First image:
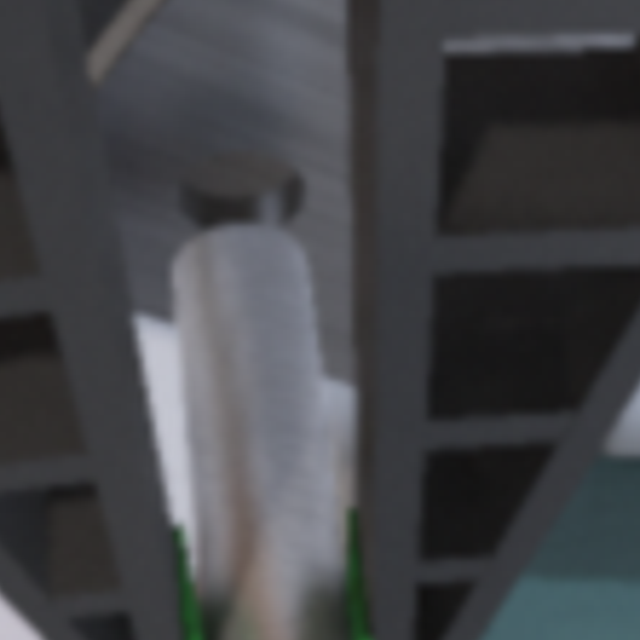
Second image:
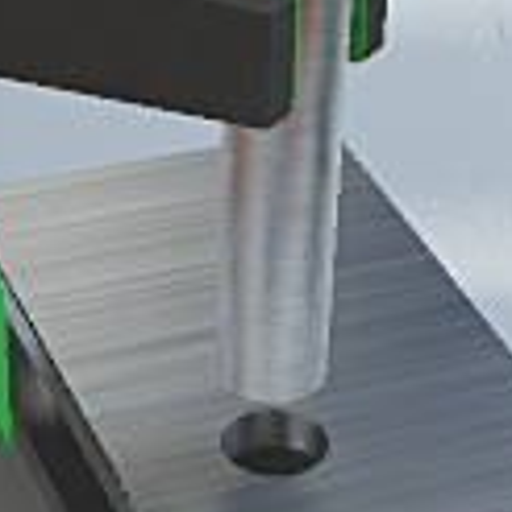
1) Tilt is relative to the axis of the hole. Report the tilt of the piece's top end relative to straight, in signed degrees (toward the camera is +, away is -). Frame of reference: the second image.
-2°

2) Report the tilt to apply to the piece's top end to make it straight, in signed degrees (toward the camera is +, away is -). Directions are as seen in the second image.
+2°
